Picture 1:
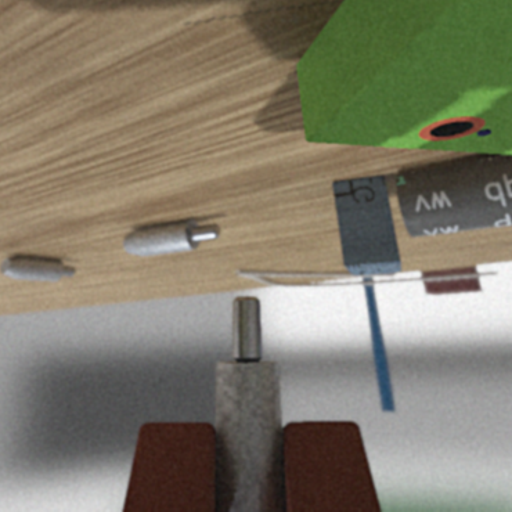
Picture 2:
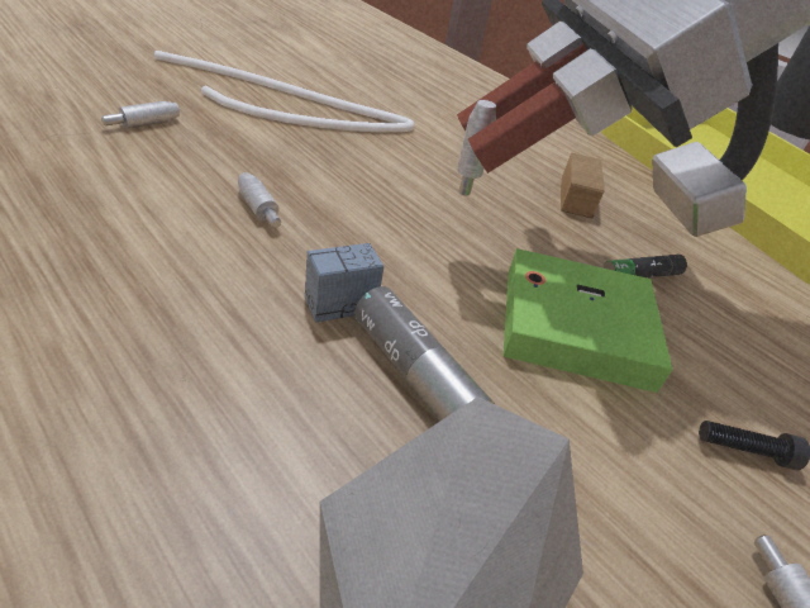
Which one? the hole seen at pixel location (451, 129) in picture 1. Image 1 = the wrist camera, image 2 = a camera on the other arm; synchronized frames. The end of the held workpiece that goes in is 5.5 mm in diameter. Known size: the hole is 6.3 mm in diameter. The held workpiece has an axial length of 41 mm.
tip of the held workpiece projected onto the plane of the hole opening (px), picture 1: [241, 193]
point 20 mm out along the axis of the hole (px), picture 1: [489, 268]
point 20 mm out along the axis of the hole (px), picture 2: [549, 240]
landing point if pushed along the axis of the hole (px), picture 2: [454, 231]
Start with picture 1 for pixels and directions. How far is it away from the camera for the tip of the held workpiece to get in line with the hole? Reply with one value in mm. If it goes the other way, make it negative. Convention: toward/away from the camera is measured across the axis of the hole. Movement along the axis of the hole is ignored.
-23.9
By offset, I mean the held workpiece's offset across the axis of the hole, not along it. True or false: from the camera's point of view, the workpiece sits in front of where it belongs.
False
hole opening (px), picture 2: [535, 277]
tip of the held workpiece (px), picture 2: [464, 194]
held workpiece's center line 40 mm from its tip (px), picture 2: [486, 107]
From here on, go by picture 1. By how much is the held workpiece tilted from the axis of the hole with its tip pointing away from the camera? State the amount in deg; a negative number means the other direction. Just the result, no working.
1
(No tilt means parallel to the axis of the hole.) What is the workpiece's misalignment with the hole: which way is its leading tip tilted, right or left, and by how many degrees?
Right, 2 degrees
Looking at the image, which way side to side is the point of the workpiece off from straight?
Right
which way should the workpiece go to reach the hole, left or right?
right
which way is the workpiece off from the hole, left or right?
left
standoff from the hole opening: 20.0 mm
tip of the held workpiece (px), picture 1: [246, 296]
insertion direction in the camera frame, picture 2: [-0.15, 0.74, 0.65]
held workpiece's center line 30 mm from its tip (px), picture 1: [250, 496]
